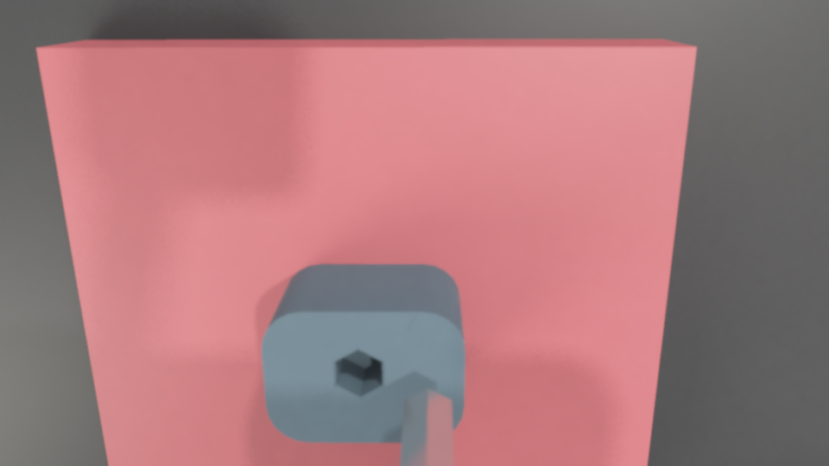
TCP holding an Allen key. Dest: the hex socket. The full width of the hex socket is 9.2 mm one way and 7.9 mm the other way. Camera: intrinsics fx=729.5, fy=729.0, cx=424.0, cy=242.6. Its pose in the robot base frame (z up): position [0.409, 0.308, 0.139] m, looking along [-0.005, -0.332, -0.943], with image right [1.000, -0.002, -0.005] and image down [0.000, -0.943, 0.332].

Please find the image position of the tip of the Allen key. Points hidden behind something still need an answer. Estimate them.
(427, 410)
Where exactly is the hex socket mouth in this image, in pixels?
(359, 375)
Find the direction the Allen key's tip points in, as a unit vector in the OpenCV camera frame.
[0.01, -0.33, 0.94]
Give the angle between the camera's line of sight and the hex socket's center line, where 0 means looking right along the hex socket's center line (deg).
30°
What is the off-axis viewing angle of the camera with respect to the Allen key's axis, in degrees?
32°
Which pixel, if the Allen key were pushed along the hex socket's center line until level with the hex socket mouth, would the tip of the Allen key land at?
(427, 385)
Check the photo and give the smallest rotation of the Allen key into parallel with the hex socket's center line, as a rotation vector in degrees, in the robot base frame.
[0, 0, 0]
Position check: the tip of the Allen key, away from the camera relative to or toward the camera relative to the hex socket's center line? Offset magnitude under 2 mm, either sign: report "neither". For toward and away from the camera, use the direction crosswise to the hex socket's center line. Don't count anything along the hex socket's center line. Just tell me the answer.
neither
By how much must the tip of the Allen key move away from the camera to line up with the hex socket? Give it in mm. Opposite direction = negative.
-0.9
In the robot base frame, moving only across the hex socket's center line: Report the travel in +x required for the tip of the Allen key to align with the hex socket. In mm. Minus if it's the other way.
-11.8
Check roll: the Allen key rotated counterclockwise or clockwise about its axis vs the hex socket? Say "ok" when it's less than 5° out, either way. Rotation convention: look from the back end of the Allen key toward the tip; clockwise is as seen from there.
ok
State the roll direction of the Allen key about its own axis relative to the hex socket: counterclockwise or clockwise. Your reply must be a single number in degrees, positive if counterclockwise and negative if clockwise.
0
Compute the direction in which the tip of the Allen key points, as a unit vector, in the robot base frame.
[0.01, 0.00, -1.00]
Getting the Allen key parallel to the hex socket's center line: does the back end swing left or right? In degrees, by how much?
0°
